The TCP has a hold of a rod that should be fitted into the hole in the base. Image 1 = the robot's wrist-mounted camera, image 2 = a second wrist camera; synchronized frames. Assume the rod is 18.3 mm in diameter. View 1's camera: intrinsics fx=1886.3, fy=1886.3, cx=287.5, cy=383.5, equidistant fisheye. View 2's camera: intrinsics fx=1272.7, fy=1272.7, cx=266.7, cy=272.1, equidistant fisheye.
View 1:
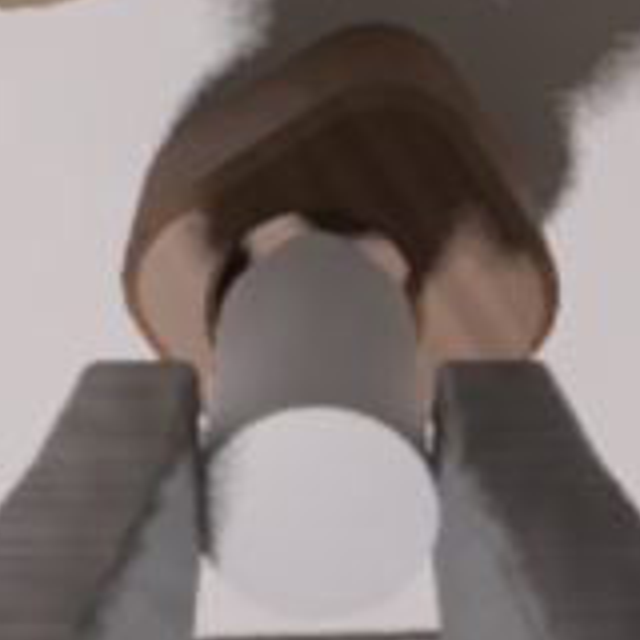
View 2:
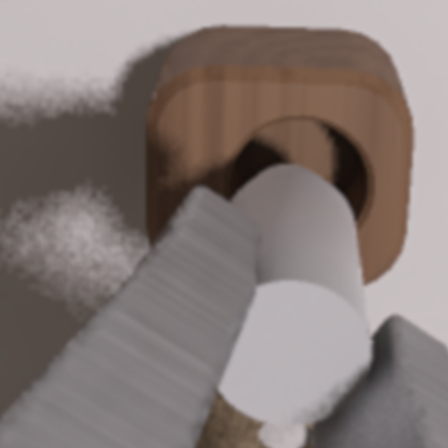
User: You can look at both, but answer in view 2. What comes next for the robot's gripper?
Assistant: Shift the rod 1.7 mm to the right and 2.0 mm toward the viewer. Then guide it straight in.
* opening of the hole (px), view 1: (314, 311)
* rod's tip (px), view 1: (316, 292)
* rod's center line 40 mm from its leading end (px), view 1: (316, 482)
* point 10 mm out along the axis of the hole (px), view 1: (314, 351)
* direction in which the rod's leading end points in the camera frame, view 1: [0.01, -0.42, 0.91]
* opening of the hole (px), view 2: (299, 187)
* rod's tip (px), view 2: (288, 204)
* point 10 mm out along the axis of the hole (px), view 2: (300, 213)
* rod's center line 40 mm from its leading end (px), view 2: (289, 331)
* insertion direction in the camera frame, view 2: [0.01, -0.42, 0.91]
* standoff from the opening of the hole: 1.6 mm
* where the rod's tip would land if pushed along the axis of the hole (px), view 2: (288, 200)
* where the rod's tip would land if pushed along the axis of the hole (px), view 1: (316, 286)
